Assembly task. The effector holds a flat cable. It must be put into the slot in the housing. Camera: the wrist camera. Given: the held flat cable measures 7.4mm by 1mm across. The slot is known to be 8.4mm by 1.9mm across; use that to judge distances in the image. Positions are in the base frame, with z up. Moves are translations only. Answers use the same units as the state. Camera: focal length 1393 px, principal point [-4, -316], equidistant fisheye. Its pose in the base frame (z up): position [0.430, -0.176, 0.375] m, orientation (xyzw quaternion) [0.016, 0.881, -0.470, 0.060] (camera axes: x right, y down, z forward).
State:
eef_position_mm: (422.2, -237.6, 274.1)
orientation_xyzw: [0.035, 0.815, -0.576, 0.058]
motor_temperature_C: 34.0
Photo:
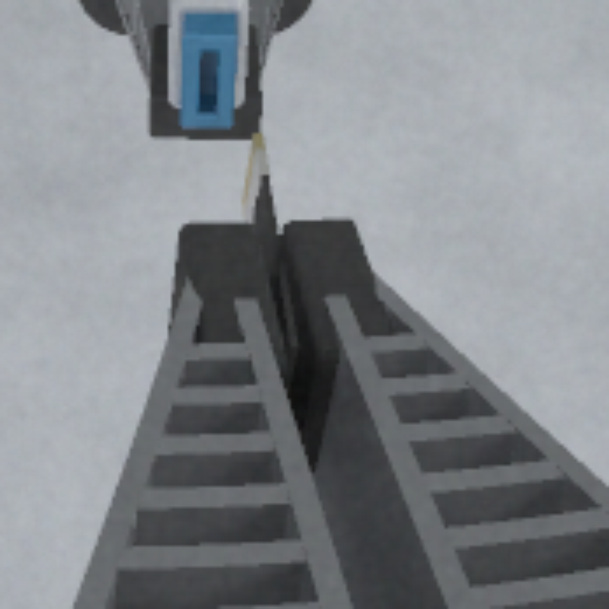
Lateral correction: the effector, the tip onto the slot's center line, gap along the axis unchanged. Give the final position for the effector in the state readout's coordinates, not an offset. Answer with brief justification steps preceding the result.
Now at (422.2, -237.6, 274.1)
Move by (4.2, -0.6, 1.1)
x: 422.2 + 4.2 = 426.4
y: -237.6 - 0.6 = -238.2
z: 274.1 + 1.1 = 275.2
So: (426.4, -238.2, 275.2)
